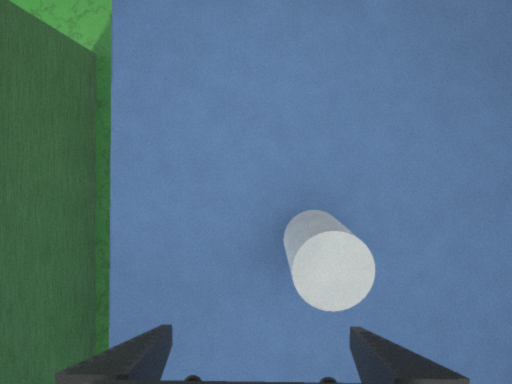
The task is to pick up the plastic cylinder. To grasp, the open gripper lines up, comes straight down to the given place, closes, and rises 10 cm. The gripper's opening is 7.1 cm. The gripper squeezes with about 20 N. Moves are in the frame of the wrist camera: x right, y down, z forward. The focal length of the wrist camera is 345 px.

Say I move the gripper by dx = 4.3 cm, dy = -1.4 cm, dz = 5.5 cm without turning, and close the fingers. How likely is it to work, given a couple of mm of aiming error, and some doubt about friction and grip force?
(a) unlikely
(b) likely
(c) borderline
a

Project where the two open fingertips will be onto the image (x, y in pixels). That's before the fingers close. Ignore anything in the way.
(273, 268) and (400, 270)

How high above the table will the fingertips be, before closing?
8.2 cm
